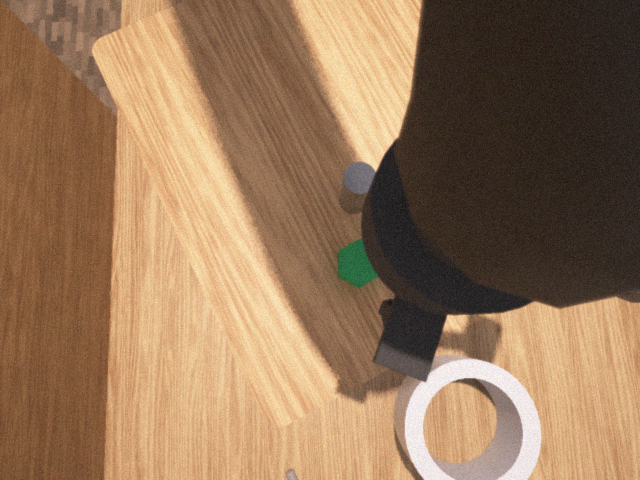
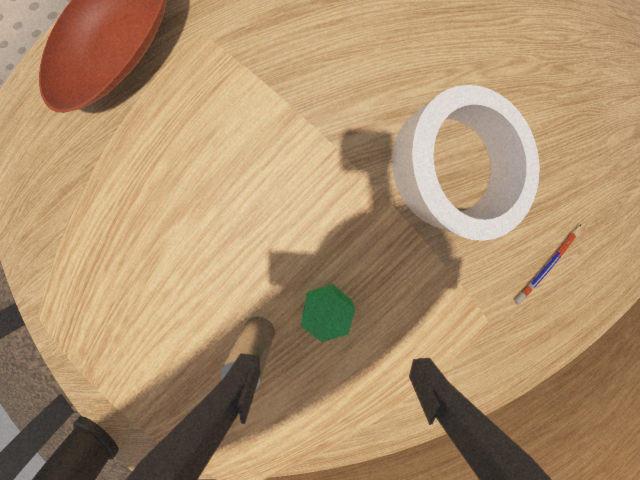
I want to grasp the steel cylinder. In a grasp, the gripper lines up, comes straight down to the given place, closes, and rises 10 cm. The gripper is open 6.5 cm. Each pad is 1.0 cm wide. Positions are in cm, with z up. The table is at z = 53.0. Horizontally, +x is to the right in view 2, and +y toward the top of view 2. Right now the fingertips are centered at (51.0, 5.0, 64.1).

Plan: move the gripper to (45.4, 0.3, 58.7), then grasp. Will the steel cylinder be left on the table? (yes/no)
no

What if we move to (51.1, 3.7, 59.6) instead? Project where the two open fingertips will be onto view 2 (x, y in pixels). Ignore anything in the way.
(278, 336) and (387, 339)

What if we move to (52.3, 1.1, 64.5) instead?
(292, 430) and (422, 427)
